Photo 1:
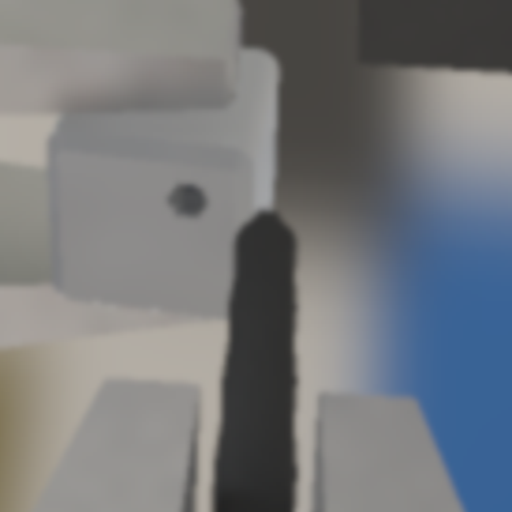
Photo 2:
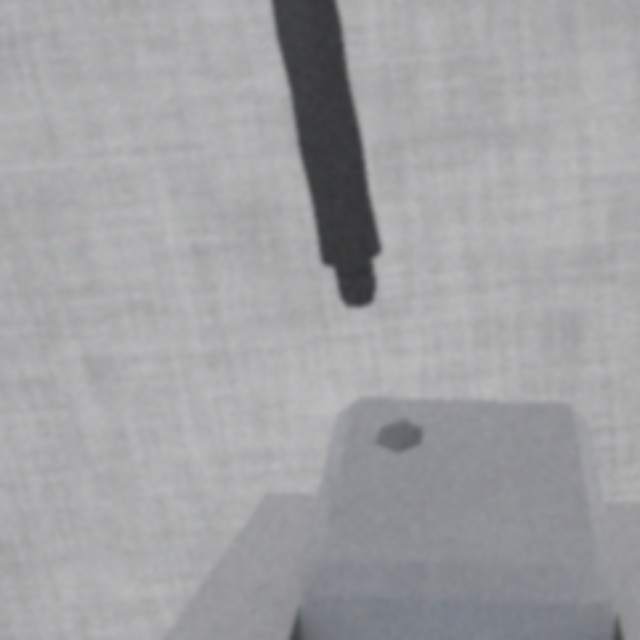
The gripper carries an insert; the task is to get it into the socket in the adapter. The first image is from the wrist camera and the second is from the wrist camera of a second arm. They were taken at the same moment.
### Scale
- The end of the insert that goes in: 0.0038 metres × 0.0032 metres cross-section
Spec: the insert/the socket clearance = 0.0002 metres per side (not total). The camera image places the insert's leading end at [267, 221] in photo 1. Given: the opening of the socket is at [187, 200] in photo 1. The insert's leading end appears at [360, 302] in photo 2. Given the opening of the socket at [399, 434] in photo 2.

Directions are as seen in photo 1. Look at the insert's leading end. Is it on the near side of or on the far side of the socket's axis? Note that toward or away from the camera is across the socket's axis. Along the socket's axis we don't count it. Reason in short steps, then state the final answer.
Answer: Photo 1: tip at [267, 221], socket at [187, 200]
Photo 2: tip at [360, 302], socket at [399, 434]
Let g be the gap along the axis, d the offset away from photo 1's camera, and s the offset to the right in photo 1
s ≈ 8.1 mm
In photo 1 it looks -0.4 mm out along the axis: 0.62 g + 0.78 d - 0.04 s = -0.4
In photo 2 it looks 11.3 mm out along the axis: 0.8 g - 0.16 d + 0.57 s = 11.3
Solving: g = 7.2 mm, d = -5.8 mm
Final answer: near side
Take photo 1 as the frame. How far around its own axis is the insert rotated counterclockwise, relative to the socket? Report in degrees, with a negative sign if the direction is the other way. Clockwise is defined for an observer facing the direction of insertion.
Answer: 0
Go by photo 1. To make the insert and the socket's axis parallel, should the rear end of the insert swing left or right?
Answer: left
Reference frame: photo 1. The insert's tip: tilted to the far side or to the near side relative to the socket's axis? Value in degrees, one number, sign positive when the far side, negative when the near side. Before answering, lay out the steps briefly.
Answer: If it were straight, the insert would be seen about 38° from end-on
It's seen about 28° from end-on
Its rear end leans 38 - 28 = 10° to the near side, so its tip points to the far side
Final answer: +10
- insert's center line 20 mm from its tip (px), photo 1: [261, 344]
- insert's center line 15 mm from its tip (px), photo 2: [330, 141]
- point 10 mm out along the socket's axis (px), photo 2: [399, 327]
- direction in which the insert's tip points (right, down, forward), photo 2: [0.15, 0.96, 0.22]
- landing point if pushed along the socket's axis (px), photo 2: [362, 371]
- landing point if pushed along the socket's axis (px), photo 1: [276, 176]
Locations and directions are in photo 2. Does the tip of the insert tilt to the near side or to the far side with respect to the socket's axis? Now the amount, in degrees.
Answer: 7° to the near side
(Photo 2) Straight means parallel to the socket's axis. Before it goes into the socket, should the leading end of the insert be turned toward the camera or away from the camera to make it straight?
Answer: away
